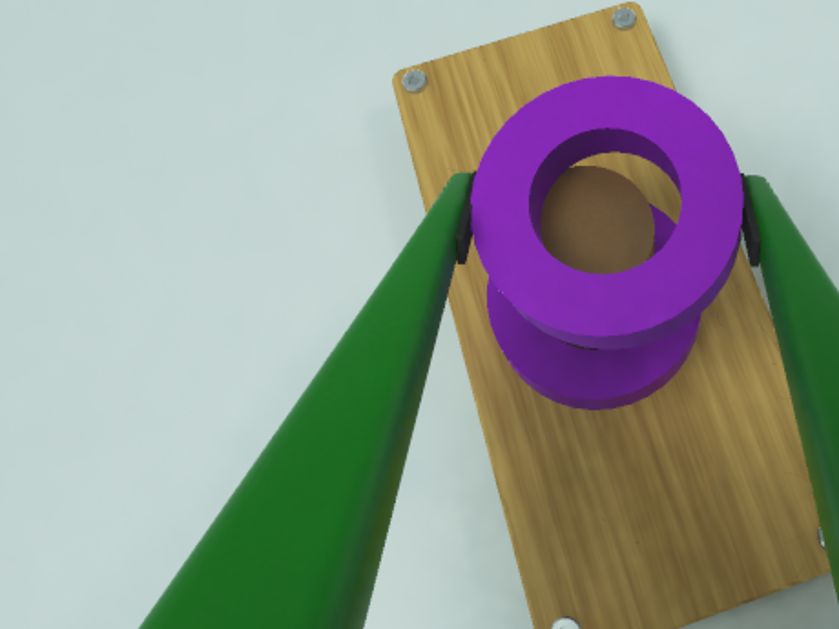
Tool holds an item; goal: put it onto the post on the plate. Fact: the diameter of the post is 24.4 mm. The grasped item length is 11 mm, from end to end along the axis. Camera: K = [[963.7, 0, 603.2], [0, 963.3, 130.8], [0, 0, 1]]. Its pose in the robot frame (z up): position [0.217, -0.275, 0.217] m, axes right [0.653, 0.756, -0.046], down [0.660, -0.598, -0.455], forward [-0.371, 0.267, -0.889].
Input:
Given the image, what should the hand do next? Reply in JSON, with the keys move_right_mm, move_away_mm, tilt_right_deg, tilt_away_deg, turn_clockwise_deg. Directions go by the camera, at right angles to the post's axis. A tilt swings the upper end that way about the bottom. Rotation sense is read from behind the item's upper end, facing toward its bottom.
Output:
{"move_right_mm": -5.0, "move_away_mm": -0.2, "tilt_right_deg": 4, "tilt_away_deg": 3, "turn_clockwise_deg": 0}

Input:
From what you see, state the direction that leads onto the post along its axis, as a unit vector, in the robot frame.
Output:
[0.00, 0.00, -1.00]

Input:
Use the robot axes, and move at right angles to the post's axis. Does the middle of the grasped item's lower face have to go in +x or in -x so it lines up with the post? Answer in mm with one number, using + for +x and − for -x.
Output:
-2.6

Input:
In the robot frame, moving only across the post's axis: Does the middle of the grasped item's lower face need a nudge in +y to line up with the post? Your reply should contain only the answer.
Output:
No

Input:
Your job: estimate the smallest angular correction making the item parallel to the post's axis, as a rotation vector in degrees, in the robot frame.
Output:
[-5, 0, 0]

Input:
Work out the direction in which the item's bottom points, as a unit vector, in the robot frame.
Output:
[0.00, 0.09, -1.00]

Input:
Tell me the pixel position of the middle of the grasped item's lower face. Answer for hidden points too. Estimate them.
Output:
(611, 219)

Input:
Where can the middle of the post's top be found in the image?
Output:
(584, 229)

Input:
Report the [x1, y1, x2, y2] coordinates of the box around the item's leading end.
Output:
[486, 102, 742, 349]

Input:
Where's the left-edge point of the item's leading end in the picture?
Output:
(485, 240)

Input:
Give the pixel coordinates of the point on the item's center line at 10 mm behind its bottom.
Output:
(605, 200)

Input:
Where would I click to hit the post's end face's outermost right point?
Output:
(653, 219)

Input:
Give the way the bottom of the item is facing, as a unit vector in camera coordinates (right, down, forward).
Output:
[0.12, 0.39, 0.91]

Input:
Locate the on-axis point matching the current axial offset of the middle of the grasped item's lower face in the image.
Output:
(583, 224)

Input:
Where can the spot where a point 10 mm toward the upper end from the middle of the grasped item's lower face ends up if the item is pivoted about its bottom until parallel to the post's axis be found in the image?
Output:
(609, 196)

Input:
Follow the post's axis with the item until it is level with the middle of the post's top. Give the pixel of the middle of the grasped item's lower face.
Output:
(612, 224)

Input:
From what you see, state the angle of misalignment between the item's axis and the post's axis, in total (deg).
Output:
5°
